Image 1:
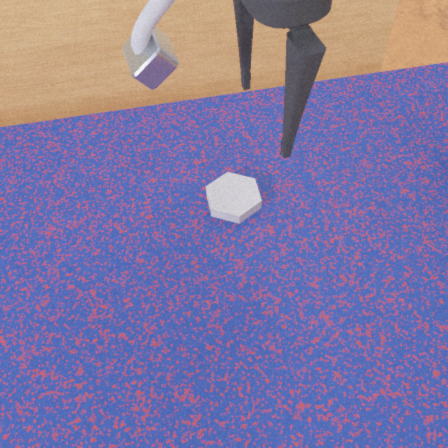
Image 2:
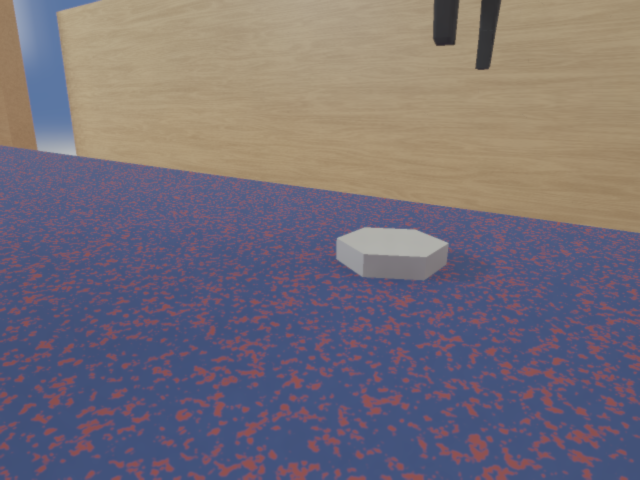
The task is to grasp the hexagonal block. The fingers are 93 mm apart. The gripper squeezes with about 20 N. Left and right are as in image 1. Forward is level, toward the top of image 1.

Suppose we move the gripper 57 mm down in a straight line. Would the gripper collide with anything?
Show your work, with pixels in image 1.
Path of the gripper's tip: [264, 119] to [262, 161]
Height above the table: 109 mm to 52 mm
Nothing is in the way.
Answer: No
